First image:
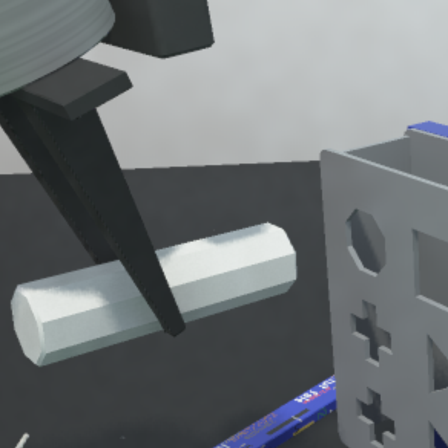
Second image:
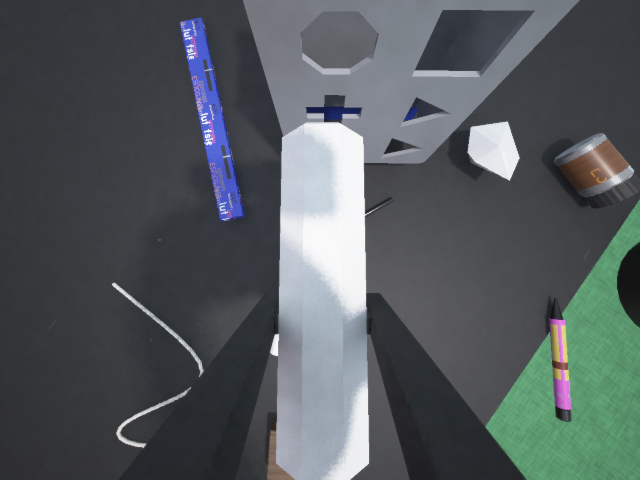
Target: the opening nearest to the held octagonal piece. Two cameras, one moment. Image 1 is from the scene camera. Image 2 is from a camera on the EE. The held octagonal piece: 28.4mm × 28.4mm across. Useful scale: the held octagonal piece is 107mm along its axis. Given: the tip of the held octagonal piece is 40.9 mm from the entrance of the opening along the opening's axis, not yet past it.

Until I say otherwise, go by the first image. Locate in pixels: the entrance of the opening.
(365, 242)

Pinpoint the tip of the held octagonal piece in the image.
(279, 256)

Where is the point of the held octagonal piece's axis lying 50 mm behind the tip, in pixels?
(171, 286)

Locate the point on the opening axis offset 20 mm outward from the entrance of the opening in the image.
(328, 254)

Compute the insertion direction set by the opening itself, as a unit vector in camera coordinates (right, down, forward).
[0.75, -0.22, 0.62]

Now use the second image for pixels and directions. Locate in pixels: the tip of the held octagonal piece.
(322, 142)

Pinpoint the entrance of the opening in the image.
(338, 47)

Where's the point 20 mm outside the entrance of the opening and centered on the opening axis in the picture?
(338, 95)

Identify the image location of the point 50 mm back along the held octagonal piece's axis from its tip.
(322, 277)

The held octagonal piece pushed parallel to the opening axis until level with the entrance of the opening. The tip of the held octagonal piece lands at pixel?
(323, 40)

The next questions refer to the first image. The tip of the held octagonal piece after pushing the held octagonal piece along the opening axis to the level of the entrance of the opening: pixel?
(357, 233)

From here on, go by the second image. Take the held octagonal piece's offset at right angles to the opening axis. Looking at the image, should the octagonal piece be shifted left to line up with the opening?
No

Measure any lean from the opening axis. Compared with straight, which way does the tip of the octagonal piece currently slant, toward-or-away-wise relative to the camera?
Away from the camera

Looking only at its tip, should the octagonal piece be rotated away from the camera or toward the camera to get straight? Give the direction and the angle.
Toward the camera, 2°

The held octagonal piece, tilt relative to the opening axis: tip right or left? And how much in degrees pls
left, 1°

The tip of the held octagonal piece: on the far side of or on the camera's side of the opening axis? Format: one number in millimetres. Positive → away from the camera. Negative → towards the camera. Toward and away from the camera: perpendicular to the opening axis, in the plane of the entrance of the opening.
-3.1

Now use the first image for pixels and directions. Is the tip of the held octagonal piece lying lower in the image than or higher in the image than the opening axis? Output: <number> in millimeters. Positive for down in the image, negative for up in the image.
-5.2

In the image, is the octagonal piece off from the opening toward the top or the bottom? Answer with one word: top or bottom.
top
